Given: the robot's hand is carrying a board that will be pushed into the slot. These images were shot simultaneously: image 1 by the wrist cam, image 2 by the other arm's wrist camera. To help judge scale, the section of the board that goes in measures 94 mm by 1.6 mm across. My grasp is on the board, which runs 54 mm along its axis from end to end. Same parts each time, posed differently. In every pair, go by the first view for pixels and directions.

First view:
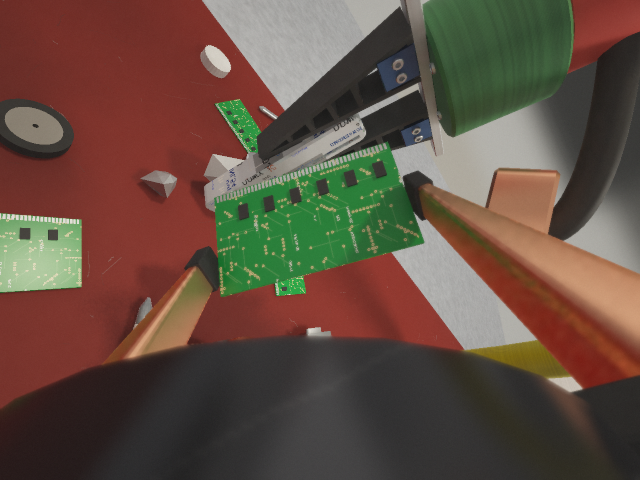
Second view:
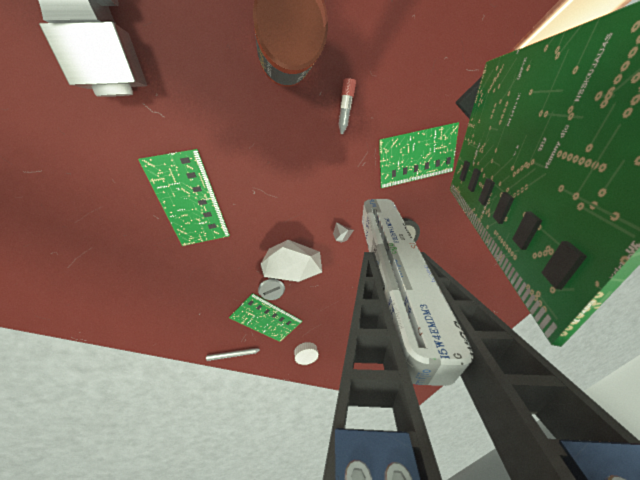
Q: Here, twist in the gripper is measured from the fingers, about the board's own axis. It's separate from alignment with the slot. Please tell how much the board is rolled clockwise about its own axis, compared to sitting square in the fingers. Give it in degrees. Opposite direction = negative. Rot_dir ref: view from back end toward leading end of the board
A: 0

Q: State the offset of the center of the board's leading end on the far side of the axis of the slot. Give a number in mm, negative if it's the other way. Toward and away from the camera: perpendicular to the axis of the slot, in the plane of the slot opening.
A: -29.4

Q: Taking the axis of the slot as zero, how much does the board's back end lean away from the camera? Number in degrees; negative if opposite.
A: 2

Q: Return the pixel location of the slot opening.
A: (292, 174)

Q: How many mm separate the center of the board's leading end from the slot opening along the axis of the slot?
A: 21.7 mm

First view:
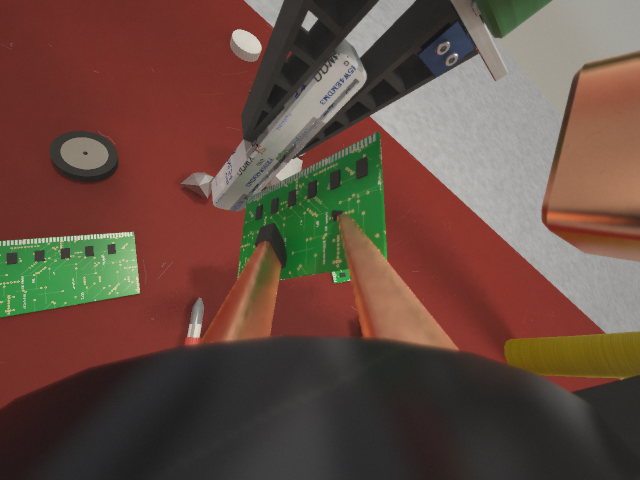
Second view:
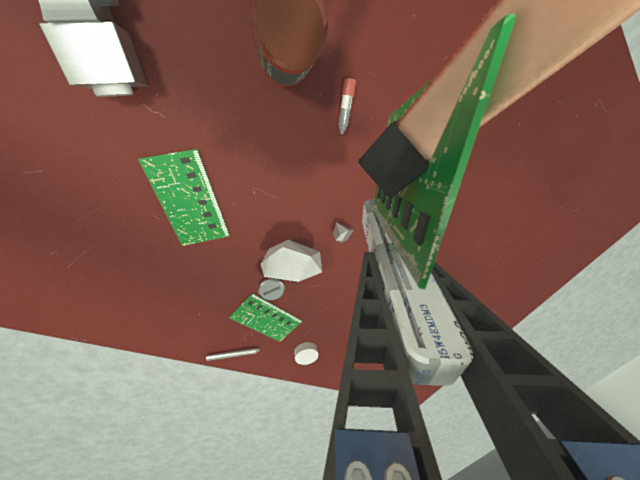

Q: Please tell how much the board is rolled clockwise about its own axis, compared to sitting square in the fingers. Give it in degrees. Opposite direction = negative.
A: -29

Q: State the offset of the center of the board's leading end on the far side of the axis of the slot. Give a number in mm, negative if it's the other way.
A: 2.2

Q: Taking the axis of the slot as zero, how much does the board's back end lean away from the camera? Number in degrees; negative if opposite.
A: 5

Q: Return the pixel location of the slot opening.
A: (290, 151)

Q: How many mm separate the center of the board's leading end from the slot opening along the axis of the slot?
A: 12.4 mm

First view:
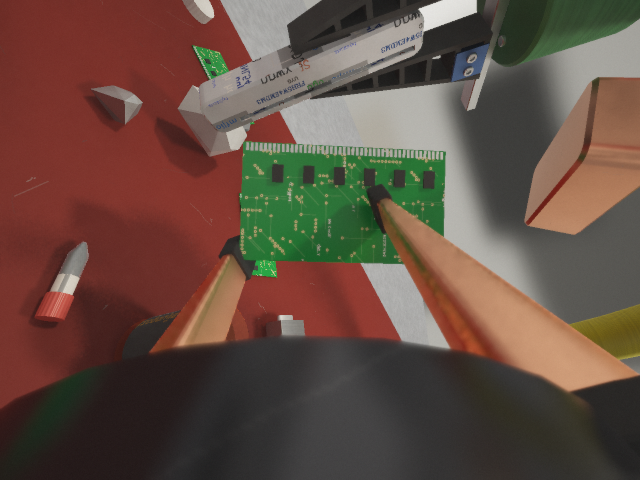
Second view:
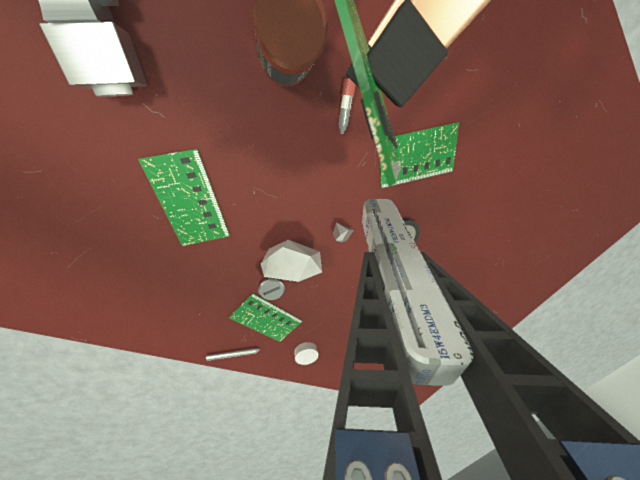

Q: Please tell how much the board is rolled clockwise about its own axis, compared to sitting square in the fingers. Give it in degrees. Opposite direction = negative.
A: 11

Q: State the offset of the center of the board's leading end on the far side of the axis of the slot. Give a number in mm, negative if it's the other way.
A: 3.0

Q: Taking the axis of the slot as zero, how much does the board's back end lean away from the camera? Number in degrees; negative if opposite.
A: 19

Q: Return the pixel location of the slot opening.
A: (324, 85)

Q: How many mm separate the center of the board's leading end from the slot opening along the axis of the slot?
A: 39.5 mm

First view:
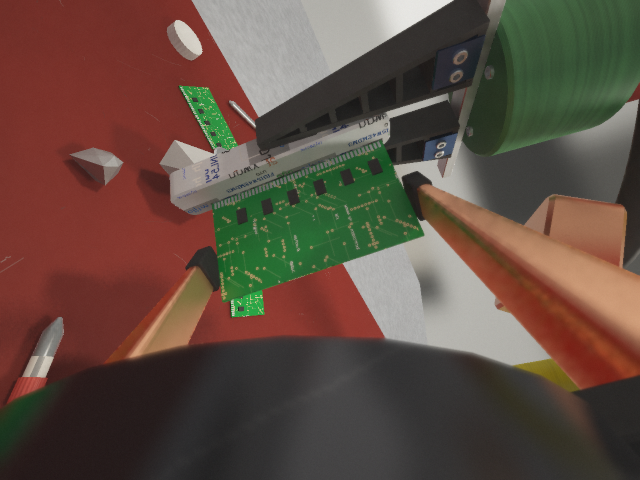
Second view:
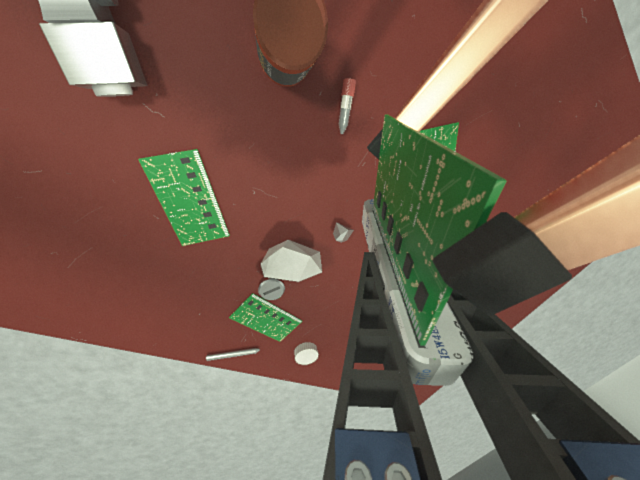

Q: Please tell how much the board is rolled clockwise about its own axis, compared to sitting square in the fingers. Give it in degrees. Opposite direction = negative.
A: 0

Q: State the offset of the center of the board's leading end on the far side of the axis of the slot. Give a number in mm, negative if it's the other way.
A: 0.0

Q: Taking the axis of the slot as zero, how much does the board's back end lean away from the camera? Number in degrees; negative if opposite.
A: 0

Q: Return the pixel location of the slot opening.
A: (293, 173)

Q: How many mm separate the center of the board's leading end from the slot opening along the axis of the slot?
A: 0.2 mm

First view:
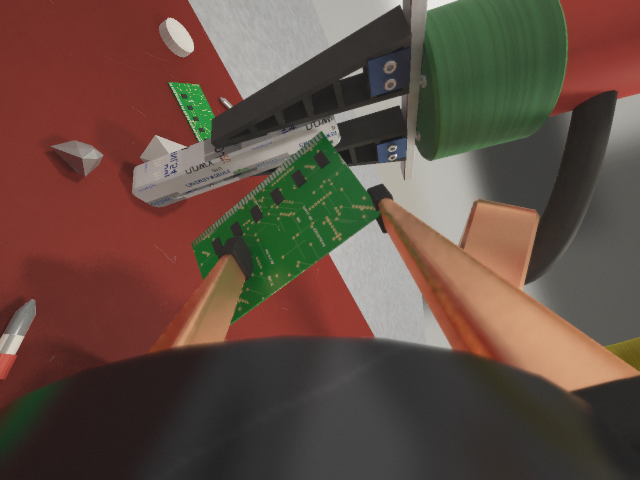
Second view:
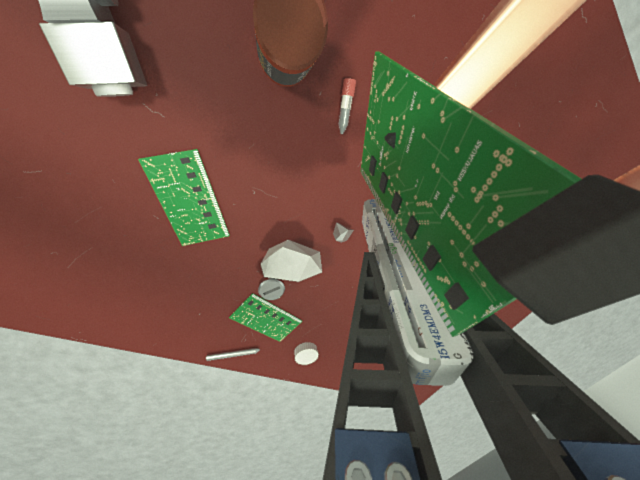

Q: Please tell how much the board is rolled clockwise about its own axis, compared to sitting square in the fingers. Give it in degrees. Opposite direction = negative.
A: -13

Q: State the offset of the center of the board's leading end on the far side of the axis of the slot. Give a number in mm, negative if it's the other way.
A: -0.1

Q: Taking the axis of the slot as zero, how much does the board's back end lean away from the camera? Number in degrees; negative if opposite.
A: -6

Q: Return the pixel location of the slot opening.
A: (249, 171)

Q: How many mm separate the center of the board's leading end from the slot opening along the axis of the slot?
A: 13.2 mm

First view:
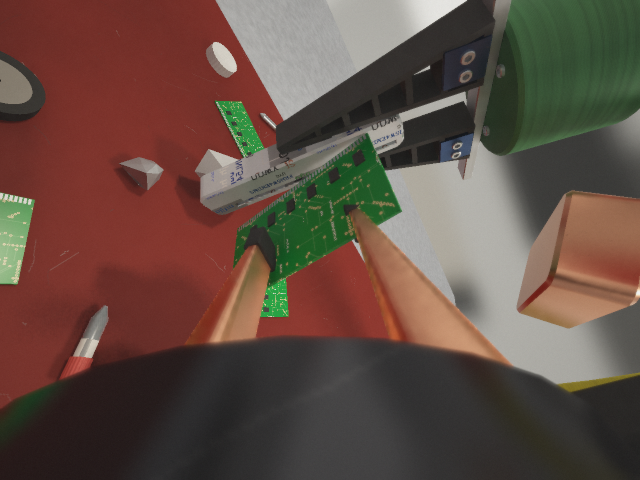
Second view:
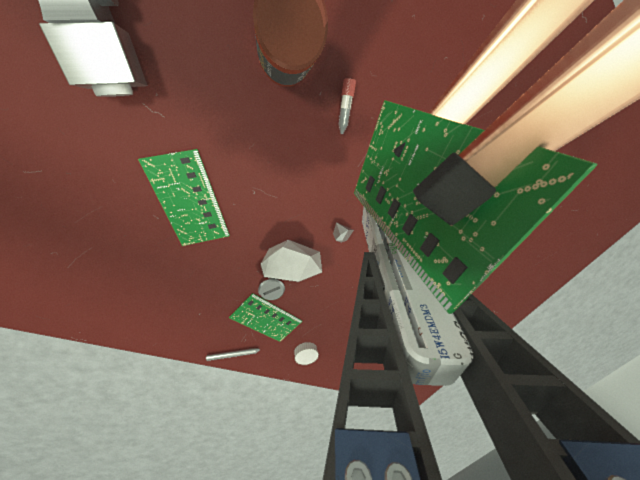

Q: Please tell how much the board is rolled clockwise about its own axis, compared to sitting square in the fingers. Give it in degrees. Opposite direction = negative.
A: -20

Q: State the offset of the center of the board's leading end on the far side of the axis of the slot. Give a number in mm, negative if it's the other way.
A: 2.2

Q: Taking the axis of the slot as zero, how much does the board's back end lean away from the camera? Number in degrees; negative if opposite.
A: -13

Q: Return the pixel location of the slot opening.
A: (311, 175)

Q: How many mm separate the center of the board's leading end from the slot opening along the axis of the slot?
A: 3.7 mm
